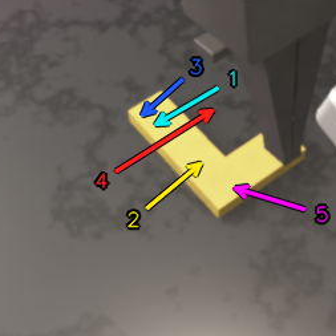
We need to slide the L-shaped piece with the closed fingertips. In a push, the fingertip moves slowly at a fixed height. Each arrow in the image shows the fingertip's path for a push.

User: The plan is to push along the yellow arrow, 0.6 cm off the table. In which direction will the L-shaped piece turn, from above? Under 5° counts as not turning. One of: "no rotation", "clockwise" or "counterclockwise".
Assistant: no rotation
